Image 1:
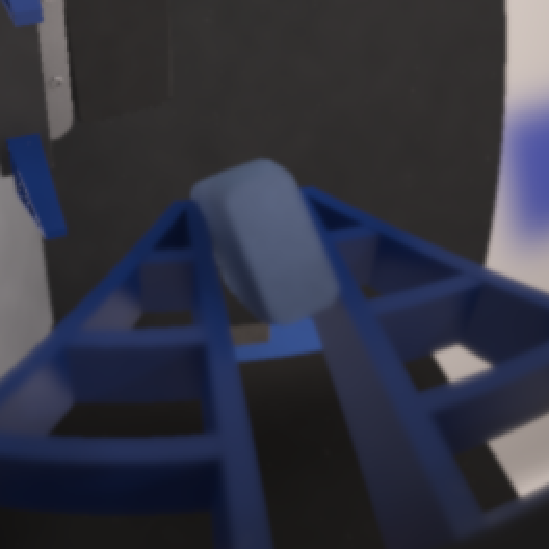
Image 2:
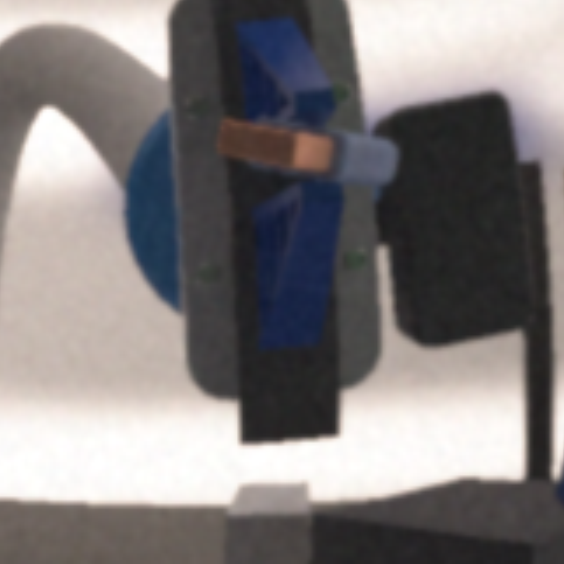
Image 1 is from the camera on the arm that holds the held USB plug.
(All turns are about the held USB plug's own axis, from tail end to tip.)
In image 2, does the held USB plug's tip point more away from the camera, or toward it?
toward
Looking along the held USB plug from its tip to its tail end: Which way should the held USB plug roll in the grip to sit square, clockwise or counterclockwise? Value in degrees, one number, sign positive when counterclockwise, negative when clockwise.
+18
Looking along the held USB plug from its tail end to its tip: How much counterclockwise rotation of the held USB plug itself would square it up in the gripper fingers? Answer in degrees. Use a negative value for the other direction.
-18
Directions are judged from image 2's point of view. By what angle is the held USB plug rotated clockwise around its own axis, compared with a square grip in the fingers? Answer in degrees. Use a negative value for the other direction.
+18
